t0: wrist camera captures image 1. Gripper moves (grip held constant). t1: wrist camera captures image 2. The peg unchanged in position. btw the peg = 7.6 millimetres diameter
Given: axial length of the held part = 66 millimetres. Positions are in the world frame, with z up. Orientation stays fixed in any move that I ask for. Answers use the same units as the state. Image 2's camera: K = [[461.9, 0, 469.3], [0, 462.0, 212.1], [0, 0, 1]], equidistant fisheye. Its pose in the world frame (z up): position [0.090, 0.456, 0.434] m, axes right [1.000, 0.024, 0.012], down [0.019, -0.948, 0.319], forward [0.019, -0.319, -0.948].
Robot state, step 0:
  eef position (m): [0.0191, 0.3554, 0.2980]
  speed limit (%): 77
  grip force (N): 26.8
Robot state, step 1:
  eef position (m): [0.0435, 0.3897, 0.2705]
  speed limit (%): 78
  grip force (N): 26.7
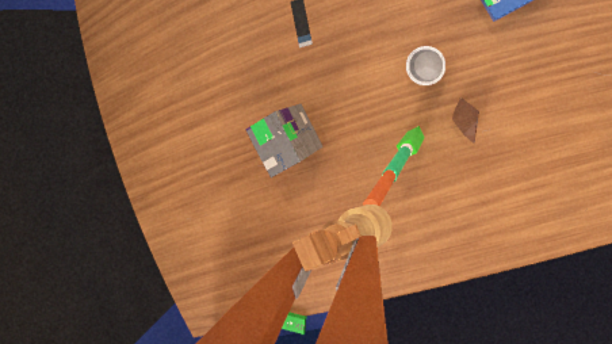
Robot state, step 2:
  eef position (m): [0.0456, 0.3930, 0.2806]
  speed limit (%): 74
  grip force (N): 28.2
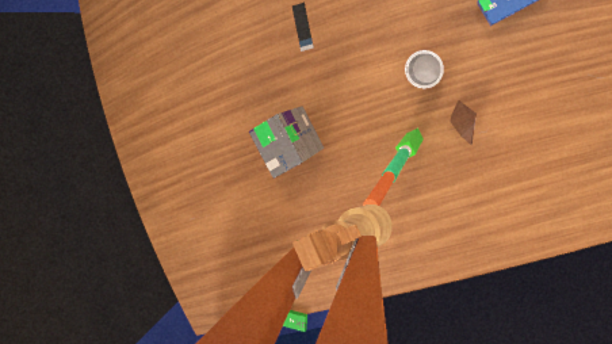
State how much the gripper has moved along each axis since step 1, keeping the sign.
[0.0021, 0.0033, 0.0101]

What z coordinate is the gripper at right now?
0.2806 m
